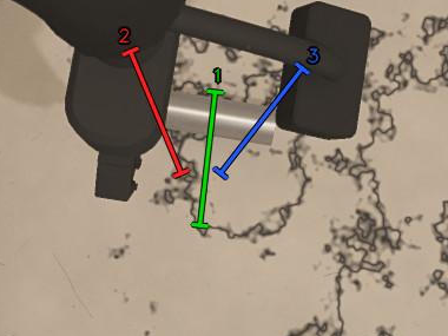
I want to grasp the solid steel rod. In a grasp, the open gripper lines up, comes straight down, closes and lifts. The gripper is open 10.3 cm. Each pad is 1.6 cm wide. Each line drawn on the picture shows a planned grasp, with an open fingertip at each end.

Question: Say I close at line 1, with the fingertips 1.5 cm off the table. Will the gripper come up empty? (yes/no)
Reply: no
